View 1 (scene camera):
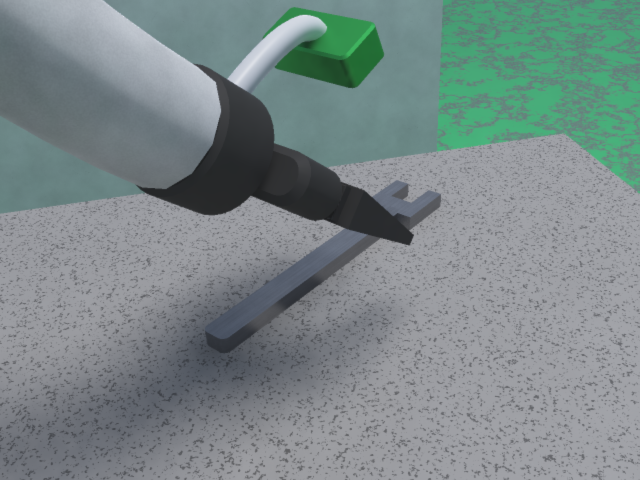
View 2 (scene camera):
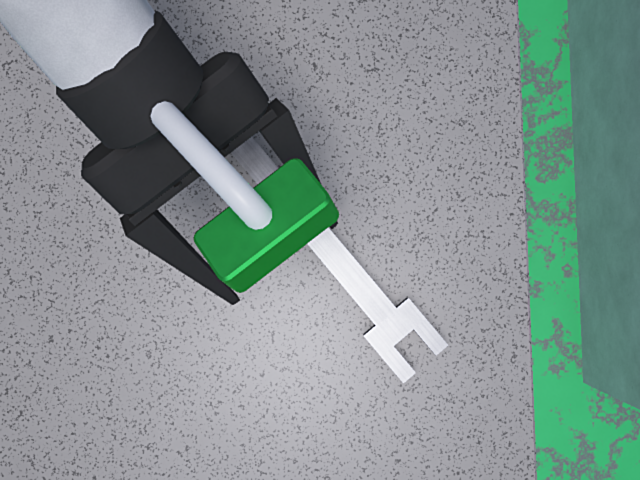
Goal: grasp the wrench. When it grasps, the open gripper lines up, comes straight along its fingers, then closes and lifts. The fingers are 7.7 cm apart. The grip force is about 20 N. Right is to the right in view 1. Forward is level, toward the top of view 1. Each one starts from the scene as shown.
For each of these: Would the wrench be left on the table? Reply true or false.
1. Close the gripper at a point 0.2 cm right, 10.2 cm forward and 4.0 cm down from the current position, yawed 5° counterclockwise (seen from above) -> true
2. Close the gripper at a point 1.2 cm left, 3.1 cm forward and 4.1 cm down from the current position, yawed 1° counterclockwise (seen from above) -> false
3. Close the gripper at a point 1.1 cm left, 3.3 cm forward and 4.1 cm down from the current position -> false
